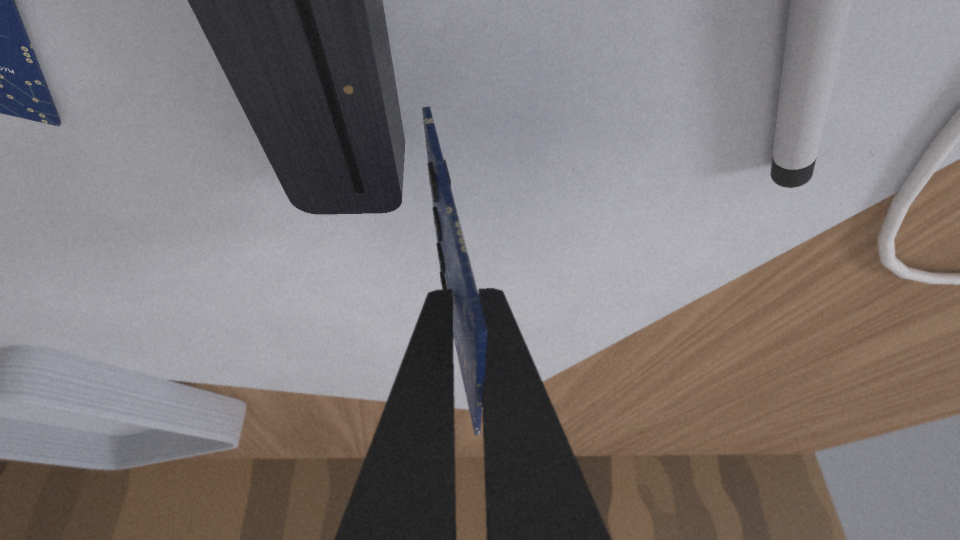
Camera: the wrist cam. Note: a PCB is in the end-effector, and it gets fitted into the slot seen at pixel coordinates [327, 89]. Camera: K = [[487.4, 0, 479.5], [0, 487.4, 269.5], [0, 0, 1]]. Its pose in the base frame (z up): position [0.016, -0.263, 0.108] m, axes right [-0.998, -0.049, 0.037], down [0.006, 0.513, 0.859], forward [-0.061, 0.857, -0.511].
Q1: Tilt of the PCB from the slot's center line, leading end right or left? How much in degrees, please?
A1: left, 11°
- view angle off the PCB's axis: 52°
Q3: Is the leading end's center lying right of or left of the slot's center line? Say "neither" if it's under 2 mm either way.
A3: right
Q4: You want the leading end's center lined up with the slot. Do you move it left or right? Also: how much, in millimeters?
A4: left, 27.0 mm
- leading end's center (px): (436, 212)
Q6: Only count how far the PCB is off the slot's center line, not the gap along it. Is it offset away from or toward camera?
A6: Away
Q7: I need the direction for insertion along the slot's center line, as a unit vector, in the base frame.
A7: [0.00, 0.00, -1.00]
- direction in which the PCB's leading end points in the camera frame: [-0.22, -0.84, 0.50]
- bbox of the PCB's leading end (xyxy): [422, 110, 445, 277]
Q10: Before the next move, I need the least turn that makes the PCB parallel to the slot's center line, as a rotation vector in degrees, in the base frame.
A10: [0, 11, 0]
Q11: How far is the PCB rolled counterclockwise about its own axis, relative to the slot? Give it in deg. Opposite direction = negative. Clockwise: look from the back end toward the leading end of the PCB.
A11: 0
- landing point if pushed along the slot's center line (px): (436, 183)
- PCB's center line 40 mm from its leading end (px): (469, 356)
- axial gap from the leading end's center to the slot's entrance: 9.8 mm
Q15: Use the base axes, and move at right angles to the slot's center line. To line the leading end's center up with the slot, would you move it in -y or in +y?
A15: -y
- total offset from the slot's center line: 37.4 mm
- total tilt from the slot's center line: 11°
